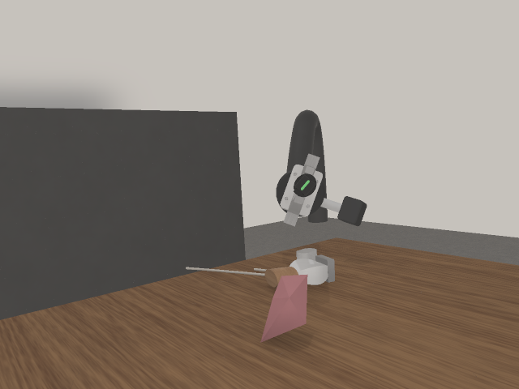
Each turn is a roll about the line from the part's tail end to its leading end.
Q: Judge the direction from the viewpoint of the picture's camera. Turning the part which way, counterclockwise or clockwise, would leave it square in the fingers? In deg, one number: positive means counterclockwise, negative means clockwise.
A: 20.4
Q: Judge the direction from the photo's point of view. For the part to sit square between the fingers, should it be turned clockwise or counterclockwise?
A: counterclockwise
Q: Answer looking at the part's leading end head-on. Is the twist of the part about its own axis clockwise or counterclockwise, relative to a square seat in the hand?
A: clockwise
